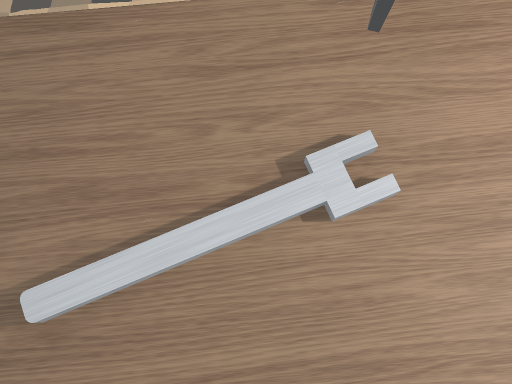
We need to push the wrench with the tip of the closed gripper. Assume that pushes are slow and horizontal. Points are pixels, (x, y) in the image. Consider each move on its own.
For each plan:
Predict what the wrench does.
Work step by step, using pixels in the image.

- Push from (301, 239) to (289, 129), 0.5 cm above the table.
Center of mass: (228, 226)
Looking along the push, its line passes 5.1 cm right of the center of mass.
Pushing on the right turns it counterclockwise.
Answer: It slides, and turns counterclockwise by about 25° (seen from above).

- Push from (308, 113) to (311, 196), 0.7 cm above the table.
Center of mass: (228, 226)
Looking along the push, its line passes 5.9 cm left of the center of mass.
Pushing on the left turns it clockwise.
Answer: It slides, and turns clockwise by about 10° (seen from above).

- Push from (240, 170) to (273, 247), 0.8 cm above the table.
Center of mass: (228, 226)
Looking along the push, its line passes 2.3 cm left of the center of mass.
Pushing on the left turns it clockwise.
Answer: It slides, and turns clockwise by about 15° (seen from above).

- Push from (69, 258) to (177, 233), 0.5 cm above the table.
Center of mass: (228, 226)
Looking along the push, its line passes 0.4 cm left of the center of mass.
That leaves almost no lever to turn it.
Answer: It slides along with almost no turn.

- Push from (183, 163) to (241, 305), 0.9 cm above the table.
Center of mass: (228, 226)
Looking along the push, its line passes 1.2 cm right of the center of mass.
Pushing on the right turns it counterclockwise.
Answer: It slides, and turns counterclockwise by about 30° (seen from above).

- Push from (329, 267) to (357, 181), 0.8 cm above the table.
Center of mass: (228, 226)
Looking along the push, its line passes 7.6 cm right of the center of mass.
Pushing on the right turns it counterclockwise.
Answer: It slides, and turns counterclockwise by about 10° (seen from above).
